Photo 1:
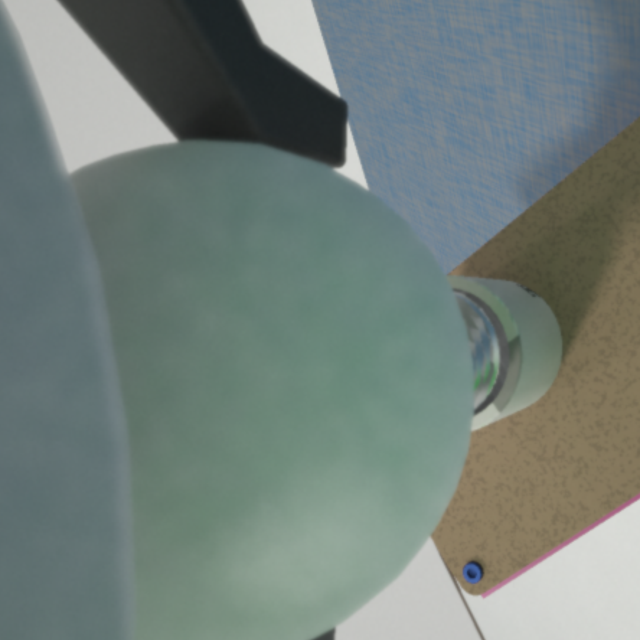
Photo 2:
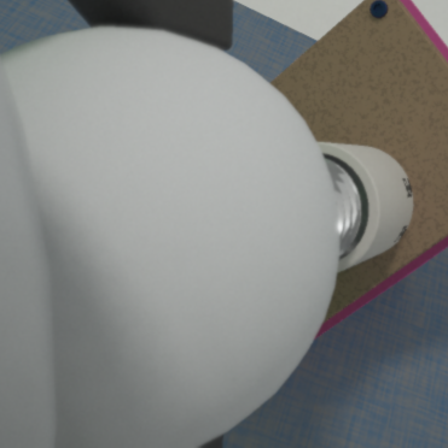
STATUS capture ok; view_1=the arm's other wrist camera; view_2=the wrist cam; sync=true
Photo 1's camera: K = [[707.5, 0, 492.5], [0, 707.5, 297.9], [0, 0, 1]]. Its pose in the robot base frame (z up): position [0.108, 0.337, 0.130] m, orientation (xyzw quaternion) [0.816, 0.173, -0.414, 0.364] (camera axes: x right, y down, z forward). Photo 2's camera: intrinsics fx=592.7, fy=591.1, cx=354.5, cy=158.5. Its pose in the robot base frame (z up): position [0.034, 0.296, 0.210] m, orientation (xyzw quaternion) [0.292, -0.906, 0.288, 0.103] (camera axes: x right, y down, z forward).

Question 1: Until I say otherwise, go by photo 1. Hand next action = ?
It's lined up and straight, so guide it straight in.
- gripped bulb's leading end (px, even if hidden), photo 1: (440, 355)
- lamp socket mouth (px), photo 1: (445, 354)
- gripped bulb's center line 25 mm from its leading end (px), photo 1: (376, 366)
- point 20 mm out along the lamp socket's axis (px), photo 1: (398, 362)
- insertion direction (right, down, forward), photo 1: [0.35, 0.01, 0.94]
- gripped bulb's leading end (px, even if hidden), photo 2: (311, 209)
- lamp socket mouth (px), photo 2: (315, 208)
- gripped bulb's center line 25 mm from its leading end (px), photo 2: (257, 218)
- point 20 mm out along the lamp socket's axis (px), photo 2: (275, 215)
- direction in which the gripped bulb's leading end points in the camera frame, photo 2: [0.35, 0.02, 0.94]
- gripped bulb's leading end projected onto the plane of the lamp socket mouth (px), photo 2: (315, 208)
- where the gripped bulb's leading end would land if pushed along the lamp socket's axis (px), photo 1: (445, 354)
